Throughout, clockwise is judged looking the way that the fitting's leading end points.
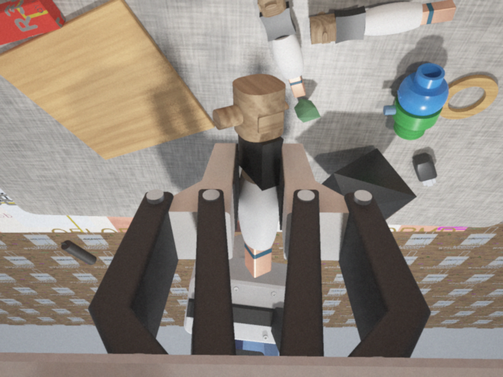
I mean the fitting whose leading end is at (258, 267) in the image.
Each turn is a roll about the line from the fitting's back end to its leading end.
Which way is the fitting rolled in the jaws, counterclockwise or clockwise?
Counterclockwise
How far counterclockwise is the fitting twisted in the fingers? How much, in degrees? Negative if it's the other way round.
29
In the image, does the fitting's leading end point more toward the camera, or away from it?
Away
